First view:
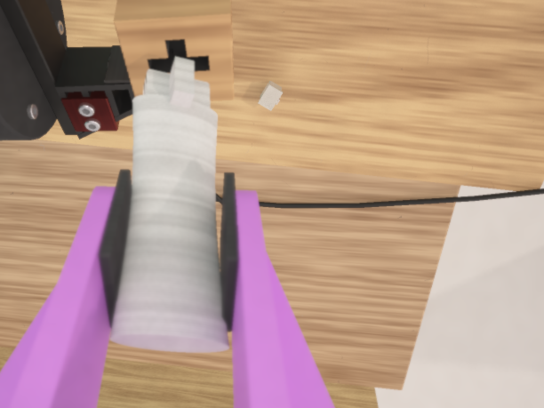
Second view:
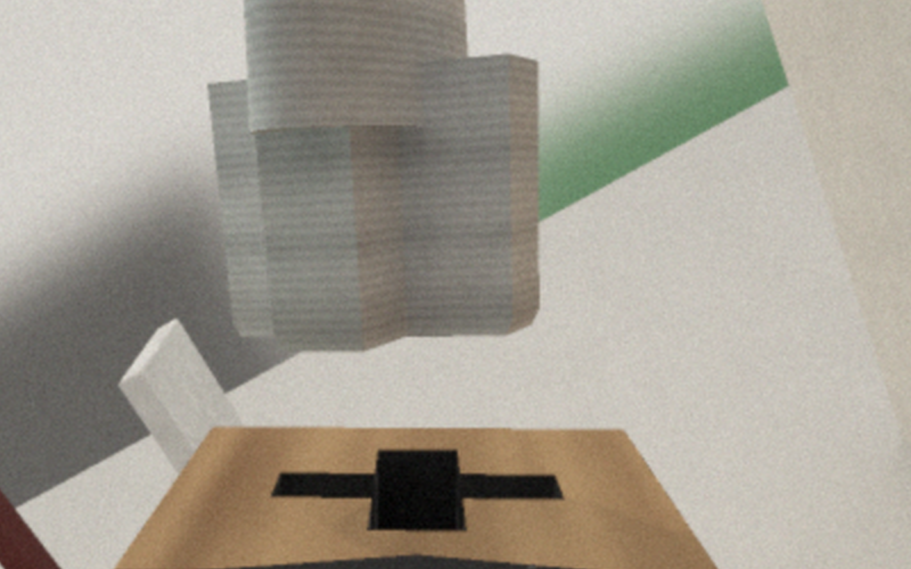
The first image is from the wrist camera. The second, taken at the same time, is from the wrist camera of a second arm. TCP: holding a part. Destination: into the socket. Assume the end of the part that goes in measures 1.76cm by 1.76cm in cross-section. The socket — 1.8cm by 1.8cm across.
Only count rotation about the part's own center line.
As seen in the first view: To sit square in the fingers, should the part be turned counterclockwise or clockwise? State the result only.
Counterclockwise

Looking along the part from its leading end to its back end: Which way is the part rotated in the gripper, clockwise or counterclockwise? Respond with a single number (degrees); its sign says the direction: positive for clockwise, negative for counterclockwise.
-16

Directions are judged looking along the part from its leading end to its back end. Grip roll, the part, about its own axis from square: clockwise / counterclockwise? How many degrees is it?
Counterclockwise, 16 deg

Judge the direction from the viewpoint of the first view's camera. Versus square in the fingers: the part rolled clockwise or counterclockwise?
Clockwise
